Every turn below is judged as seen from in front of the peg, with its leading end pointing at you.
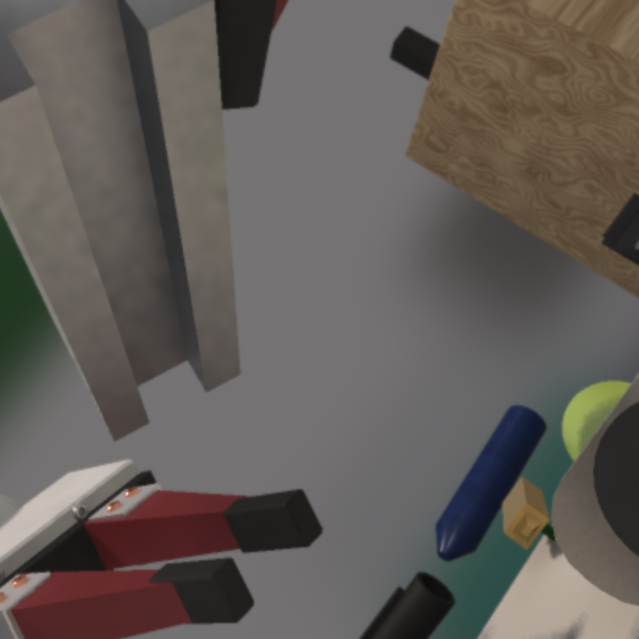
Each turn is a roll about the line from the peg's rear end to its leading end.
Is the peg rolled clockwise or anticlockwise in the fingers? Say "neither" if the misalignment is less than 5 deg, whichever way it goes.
Clockwise

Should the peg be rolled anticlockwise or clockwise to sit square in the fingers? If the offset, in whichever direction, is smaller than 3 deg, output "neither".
Anticlockwise
